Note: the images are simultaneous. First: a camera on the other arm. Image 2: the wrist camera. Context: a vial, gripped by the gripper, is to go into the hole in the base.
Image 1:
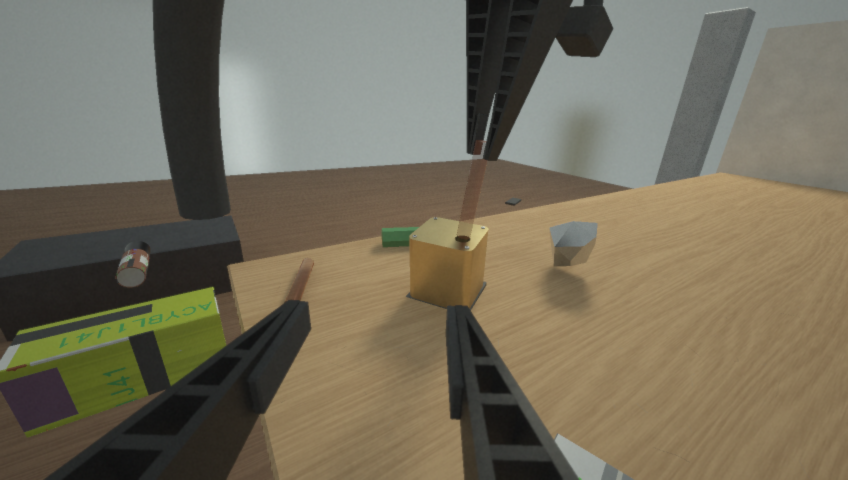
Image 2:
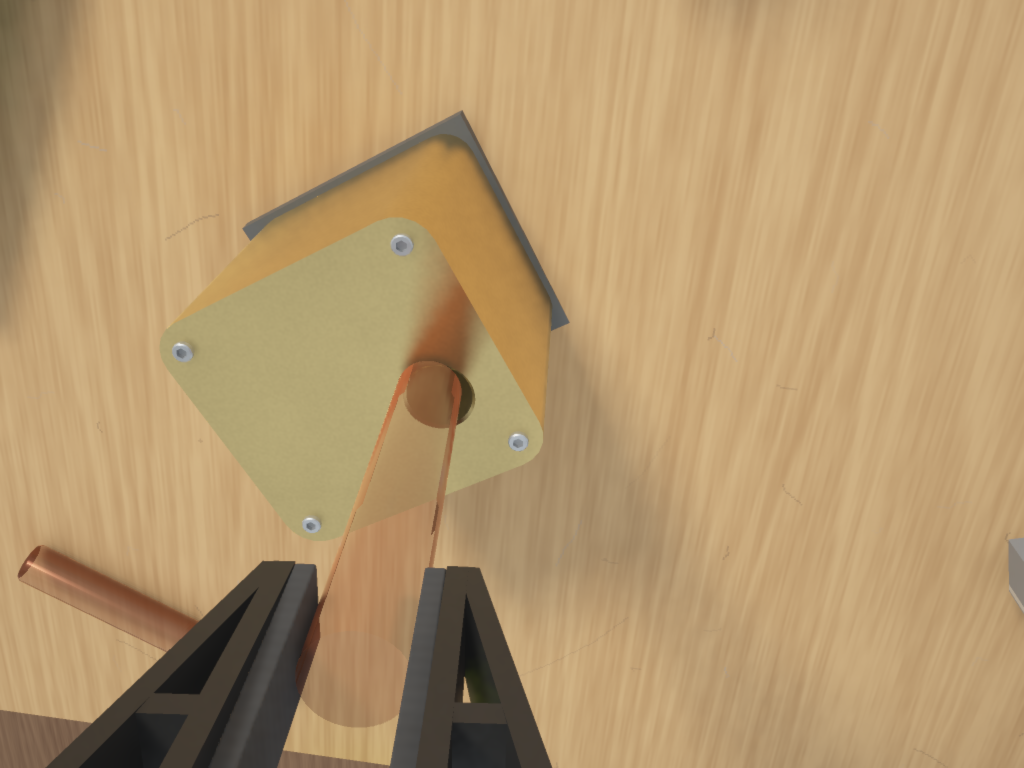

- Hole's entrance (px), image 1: (462, 238)
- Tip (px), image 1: (463, 236)
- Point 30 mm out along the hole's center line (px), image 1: (464, 206)
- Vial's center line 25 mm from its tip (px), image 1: (468, 210)
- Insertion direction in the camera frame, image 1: [-0.01, 0.90, 0.43]
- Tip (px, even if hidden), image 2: (429, 389)
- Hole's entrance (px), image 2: (439, 397)
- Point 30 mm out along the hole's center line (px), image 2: (412, 488)
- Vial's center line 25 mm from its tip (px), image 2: (415, 445)
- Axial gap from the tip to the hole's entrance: 1.0 mm
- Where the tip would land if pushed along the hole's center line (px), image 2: (430, 386)
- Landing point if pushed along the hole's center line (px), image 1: (463, 237)

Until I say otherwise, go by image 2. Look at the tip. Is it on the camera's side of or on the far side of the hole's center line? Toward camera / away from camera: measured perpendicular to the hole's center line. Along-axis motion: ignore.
Camera's side

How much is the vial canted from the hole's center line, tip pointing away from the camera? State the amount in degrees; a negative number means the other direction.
+8

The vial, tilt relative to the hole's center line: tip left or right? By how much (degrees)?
1° left
